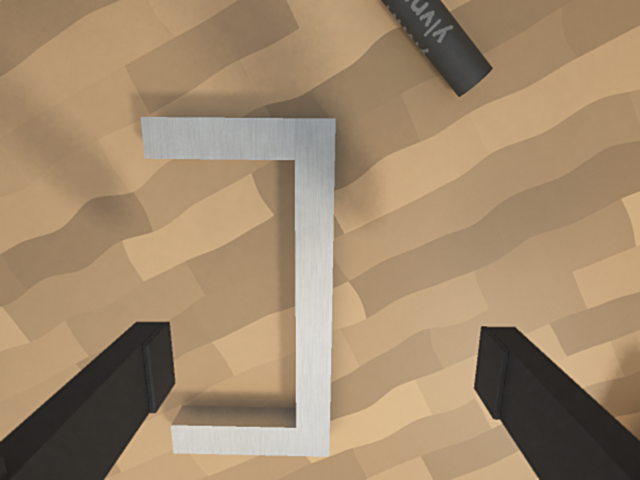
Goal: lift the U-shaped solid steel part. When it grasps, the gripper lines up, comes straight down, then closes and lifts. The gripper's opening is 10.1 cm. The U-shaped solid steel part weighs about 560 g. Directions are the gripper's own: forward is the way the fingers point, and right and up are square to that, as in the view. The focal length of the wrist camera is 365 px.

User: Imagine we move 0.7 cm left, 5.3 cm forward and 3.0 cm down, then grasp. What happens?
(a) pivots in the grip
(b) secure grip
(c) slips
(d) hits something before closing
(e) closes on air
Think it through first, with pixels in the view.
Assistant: Open fingertips: [209, 349] and [413, 352]
Their height above the table: 0.8 cm
Way in: clear.
The fingers overlap it by 0.7 cm from their tips.
Width at the pads: 1.6 cm
Once gripped, the pads press on it head-on.
Weight: about 560 g
Center of mass: [278, 299], 3.2 cm horizontally from the middle of where it's gripped
The pads can hold that.
Answer: b
